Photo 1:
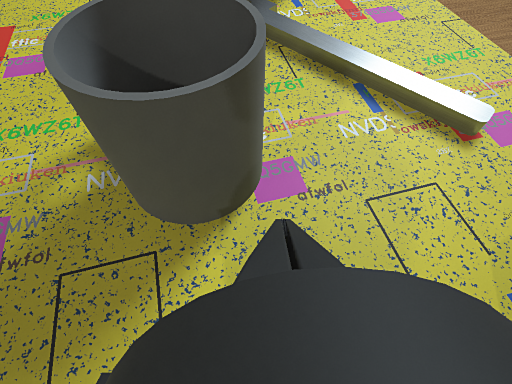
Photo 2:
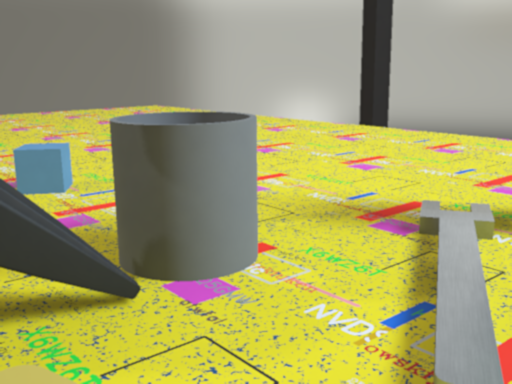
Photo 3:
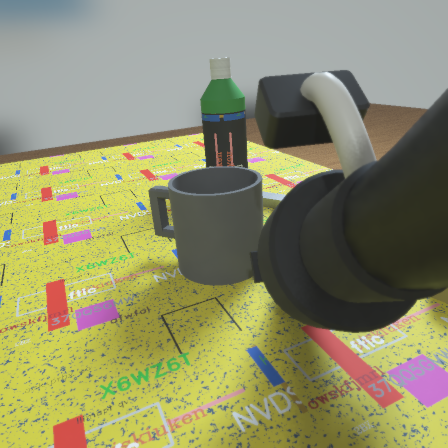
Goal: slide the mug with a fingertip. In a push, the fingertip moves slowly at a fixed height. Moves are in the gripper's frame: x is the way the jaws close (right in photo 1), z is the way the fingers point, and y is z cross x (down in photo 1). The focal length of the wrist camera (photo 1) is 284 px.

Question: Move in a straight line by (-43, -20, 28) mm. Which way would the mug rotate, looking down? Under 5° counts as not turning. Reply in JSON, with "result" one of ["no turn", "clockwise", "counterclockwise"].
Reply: {"result": "no turn"}
